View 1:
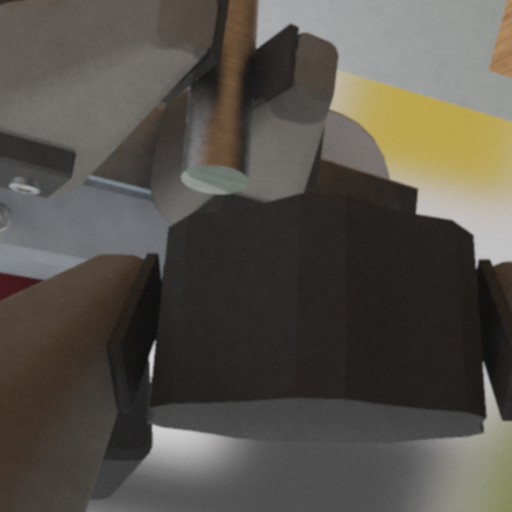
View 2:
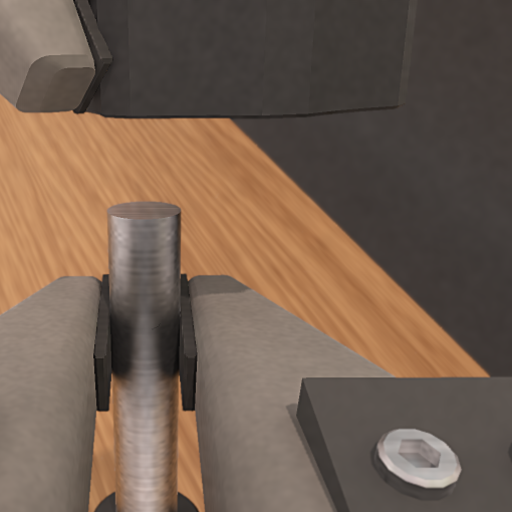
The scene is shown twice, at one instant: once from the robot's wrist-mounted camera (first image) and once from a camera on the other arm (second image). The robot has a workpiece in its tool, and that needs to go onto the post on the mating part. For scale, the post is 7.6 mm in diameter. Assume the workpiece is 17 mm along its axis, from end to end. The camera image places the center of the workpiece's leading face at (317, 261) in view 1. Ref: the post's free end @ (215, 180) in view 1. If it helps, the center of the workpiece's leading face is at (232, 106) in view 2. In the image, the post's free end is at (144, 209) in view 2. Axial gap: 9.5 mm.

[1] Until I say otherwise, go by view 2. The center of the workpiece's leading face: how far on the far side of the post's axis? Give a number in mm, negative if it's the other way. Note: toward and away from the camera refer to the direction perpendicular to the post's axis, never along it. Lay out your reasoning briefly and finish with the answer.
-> View 2: leading end at (232, 106), post at (144, 209)
View 1: leading end at (317, 261), post at (215, 180)
Let g be the gap along the axis, d the offset away from view 2's camera, and s the offset to the right in view 2
s ≈ 9.0 mm
In view 2 it looks 10.9 mm out along the axis: 0.97 g + 0.24 d - 0.02 s = 10.9
In view 1 it looks 7.6 mm out along the axis: 0.91 g - 0.37 d + 0.2 s = 7.6
Solving: g = 9.5 mm, d = 7.7 mm
Answer: 7.7
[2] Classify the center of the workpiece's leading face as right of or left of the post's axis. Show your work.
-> Leading end at (232, 106), post at (144, 209)
Gap along the axis ≈ 9.5 mm
Pushed straight on, it lands at (228, 194)
Its miss has a component of 83.8 px right
Scale that way ≈ 9.37 px/mm
Offset = 83.8 / 9.37 = 8.9 mm
Answer: Right
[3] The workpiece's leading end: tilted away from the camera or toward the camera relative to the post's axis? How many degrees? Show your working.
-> If it were straight, the workpiece would be seen about 85° from end-on
It's seen about 86° from end-on
Its tail end leans 86 - 85 = 1° away from the camera, so its leading end points toward the camera
Answer: Toward, 1°
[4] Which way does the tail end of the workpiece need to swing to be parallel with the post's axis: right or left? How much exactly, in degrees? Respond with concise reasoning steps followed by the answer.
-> Leading end at (232, 106)
10 mm back along its center line: (234, 4)
If it were straight, that would be at (236, 4)
The difference has a component of 1.6 px left
At about 9.98 px/mm, that's 1.6 / 9.98 = 0.2 mm
Its tail end leans asin(0.2 / 10) = 1° that way, so its leading end points right
Answer: Right, 1°
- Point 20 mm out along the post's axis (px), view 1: (202, 357)
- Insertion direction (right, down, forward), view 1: [0.03, -0.94, 0.34]
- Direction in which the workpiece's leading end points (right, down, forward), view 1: [0.03, -0.93, 0.36]
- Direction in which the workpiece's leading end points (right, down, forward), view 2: [0.03, 0.95, 0.32]
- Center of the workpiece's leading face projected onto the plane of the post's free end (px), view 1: (319, 179)
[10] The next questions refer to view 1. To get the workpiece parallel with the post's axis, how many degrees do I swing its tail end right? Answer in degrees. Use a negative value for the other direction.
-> 0
